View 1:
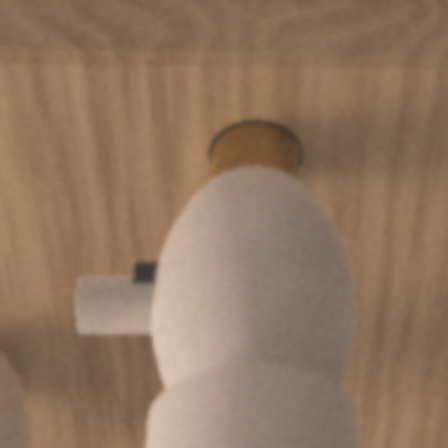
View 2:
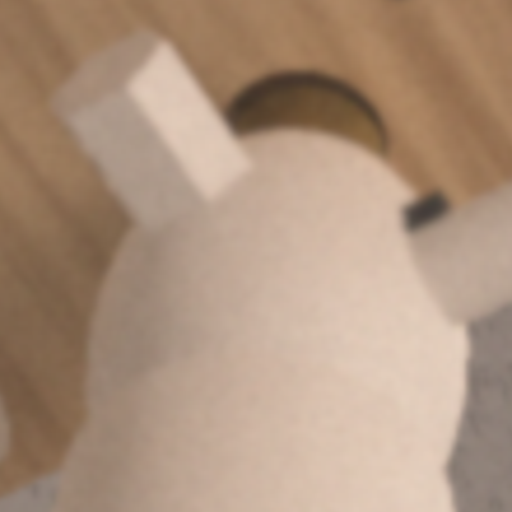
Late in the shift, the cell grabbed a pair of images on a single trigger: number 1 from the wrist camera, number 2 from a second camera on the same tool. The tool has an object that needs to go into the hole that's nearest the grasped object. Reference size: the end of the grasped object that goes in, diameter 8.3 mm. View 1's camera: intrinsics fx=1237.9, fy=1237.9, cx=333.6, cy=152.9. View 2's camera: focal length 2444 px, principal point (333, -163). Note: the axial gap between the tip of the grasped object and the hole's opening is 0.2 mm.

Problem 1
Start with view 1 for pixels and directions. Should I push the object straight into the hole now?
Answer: Yes. It's lined up and straight, so guide it straight in.
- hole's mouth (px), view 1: (256, 154)
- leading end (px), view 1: (255, 152)
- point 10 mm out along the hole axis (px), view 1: (256, 230)
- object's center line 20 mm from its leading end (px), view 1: (254, 317)
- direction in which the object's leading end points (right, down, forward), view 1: [-0.04, -0.71, 0.70]
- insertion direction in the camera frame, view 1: [-0.04, -0.70, 0.71]
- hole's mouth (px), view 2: (302, 145)
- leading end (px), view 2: (307, 151)
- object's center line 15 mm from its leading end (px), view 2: (285, 308)
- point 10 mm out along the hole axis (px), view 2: (289, 247)
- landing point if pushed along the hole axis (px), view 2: (307, 149)
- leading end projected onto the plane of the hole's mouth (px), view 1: (255, 151)
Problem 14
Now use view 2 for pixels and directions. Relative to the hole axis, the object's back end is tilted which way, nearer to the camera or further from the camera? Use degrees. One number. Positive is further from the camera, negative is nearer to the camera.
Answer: -0.5
